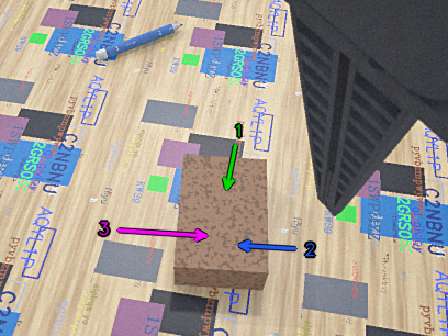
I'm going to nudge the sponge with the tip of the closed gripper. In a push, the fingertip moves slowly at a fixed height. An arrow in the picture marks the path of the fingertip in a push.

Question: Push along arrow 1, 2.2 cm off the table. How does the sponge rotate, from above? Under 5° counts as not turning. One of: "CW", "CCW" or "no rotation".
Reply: no rotation
